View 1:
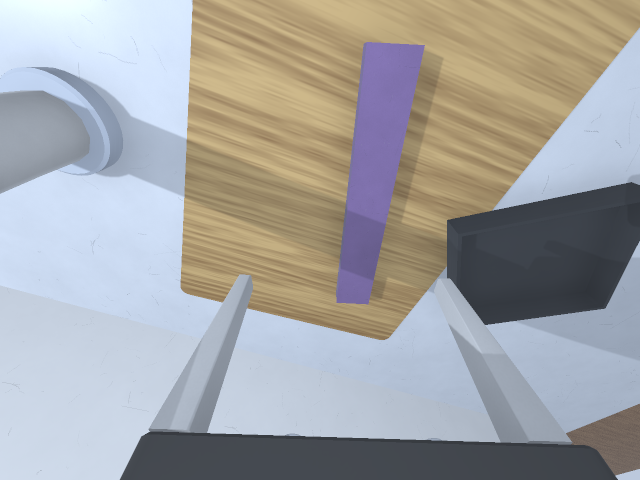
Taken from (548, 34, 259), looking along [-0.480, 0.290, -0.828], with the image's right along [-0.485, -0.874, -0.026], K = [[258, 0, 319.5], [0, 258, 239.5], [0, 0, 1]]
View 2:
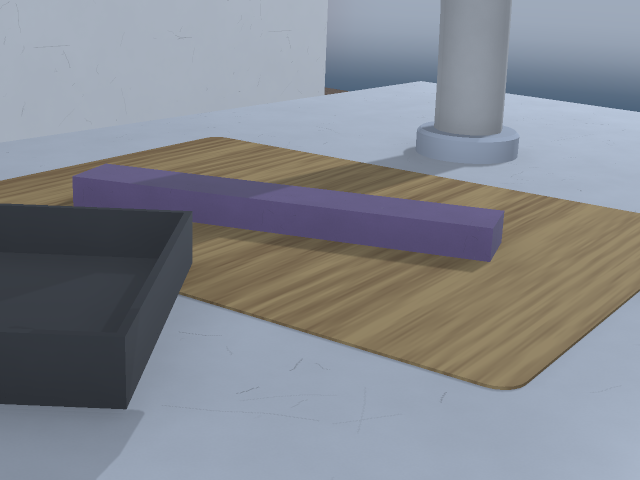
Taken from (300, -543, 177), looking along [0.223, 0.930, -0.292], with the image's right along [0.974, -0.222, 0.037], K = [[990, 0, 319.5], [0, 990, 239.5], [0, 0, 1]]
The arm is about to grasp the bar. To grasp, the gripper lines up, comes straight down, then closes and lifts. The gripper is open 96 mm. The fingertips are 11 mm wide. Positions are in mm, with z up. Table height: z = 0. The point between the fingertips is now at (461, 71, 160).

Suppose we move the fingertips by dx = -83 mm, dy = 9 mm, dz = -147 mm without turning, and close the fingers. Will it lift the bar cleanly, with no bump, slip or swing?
Yes.
